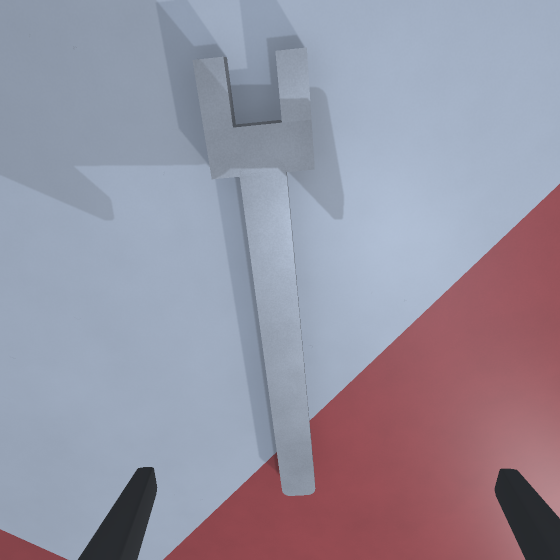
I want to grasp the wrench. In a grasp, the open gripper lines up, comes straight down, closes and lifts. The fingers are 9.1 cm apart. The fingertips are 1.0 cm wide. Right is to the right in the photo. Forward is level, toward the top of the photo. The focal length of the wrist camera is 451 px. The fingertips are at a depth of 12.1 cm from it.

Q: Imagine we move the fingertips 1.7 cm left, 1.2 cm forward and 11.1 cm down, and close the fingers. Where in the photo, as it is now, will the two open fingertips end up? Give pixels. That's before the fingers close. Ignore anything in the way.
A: (178, 269) and (369, 269)

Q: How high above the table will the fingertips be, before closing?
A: 0.5 cm

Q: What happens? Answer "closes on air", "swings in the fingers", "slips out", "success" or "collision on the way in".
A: success

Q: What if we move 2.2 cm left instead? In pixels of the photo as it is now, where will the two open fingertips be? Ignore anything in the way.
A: (73, 477) and (412, 478)

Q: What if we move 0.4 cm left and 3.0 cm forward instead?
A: (123, 386) and (505, 387)

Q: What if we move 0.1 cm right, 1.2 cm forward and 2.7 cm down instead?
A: (176, 378) and (470, 378)
